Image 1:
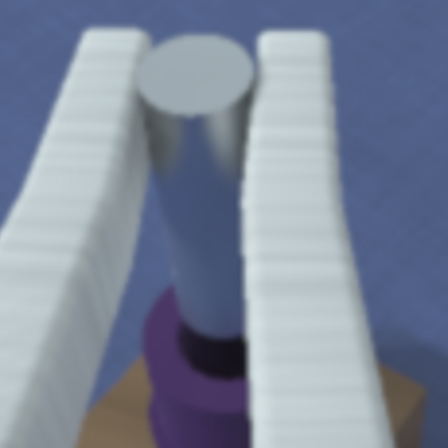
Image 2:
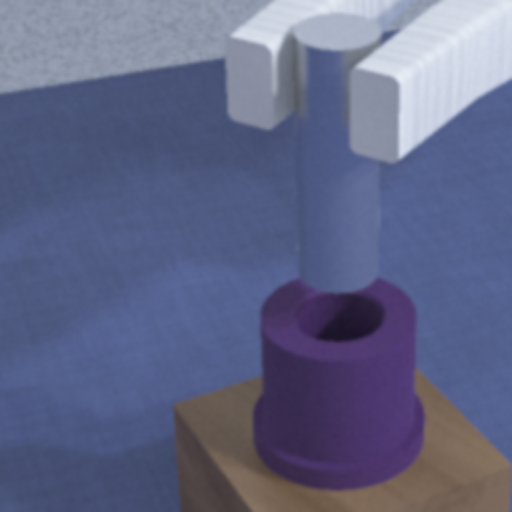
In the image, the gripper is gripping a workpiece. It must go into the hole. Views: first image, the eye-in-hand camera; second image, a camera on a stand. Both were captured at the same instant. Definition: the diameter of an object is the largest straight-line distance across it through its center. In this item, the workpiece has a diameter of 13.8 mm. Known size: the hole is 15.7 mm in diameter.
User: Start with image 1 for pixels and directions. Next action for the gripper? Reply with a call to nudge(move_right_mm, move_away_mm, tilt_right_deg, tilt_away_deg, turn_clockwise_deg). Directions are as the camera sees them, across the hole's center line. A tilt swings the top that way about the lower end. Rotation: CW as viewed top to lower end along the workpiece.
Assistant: nudge(0.0, -0.3, 0, 0, 0)
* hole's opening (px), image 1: (230, 335)
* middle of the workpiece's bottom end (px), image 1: (225, 298)
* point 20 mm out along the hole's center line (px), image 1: (219, 255)
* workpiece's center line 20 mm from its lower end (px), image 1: (212, 211)
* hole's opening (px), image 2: (338, 314)
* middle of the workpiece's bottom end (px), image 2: (337, 270)
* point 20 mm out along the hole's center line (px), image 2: (338, 216)
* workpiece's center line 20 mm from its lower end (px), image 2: (337, 169)
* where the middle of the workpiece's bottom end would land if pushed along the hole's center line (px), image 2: (338, 315)
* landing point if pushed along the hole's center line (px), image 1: (230, 333)

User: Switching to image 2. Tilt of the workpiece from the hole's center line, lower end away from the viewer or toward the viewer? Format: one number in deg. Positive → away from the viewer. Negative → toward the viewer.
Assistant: 0
